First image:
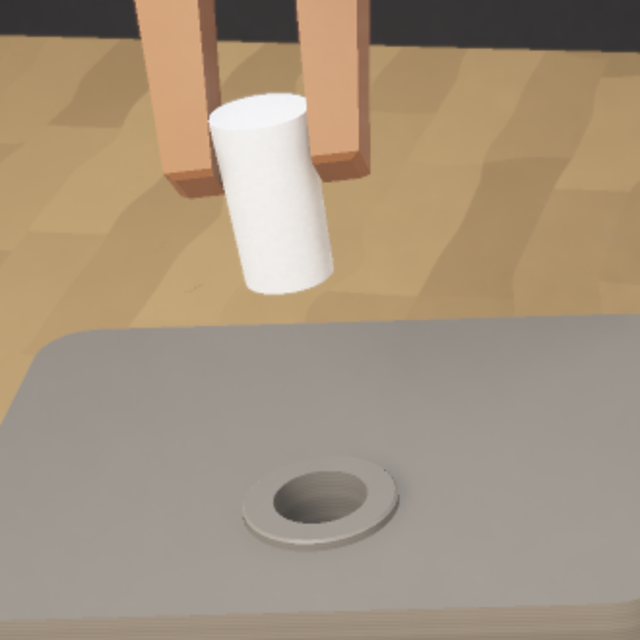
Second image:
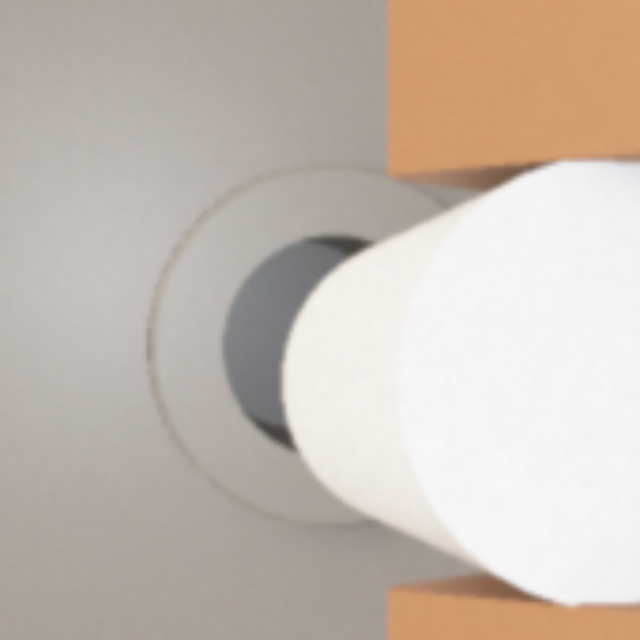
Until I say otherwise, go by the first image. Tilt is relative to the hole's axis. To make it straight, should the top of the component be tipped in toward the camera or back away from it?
It should be tipped 5 degrees in toward the camera.

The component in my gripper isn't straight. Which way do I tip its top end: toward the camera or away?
Toward the camera.

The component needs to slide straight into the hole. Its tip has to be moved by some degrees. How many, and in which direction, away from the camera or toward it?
5 degrees, away from the camera.

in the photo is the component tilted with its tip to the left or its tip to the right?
right

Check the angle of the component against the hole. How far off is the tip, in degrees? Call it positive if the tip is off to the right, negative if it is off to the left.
+3°
